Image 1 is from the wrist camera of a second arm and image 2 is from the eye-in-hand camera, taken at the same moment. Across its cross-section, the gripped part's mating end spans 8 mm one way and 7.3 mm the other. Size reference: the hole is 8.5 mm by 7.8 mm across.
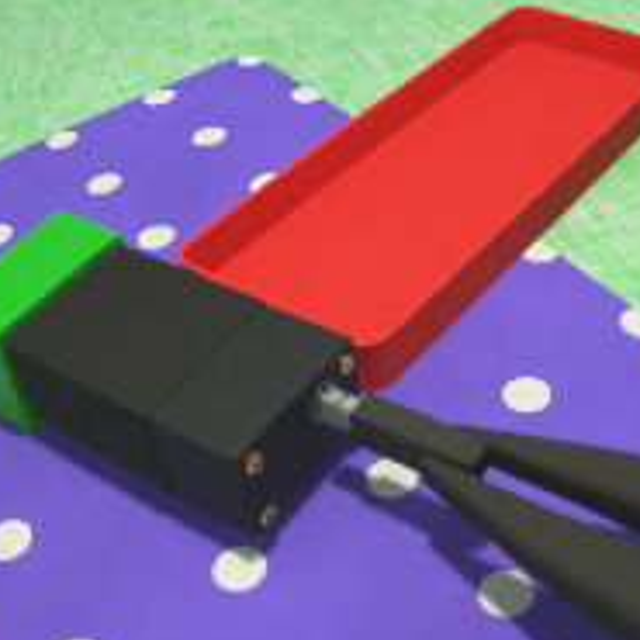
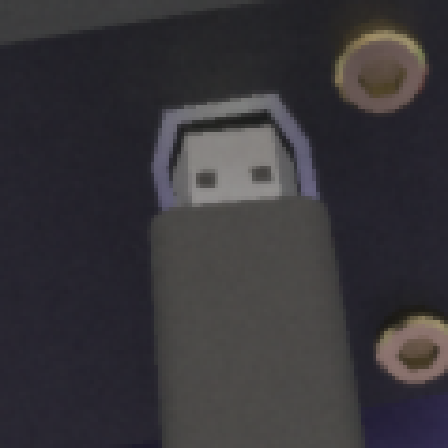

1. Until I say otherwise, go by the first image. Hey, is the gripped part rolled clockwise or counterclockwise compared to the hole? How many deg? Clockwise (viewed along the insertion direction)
4° clockwise
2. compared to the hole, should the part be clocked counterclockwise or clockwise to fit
counterclockwise
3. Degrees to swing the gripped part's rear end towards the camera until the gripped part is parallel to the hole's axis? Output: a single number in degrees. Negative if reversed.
0
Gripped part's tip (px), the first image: (326, 402)
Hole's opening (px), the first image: (324, 400)
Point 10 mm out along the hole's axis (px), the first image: (352, 413)
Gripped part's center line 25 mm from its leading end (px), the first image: (400, 434)
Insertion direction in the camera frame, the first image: [-0.81, -0.34, 0.47]
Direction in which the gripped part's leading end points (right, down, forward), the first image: [-0.81, -0.34, 0.47]
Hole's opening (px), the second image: (232, 167)
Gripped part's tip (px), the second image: (233, 176)
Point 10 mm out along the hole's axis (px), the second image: (242, 255)
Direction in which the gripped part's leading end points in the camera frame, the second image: [-0.11, -0.74, 0.66]
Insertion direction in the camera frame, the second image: [-0.11, -0.74, 0.66]
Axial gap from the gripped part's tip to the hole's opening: 1.0 mm
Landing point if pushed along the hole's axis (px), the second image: (232, 167)
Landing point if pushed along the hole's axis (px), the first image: (324, 401)
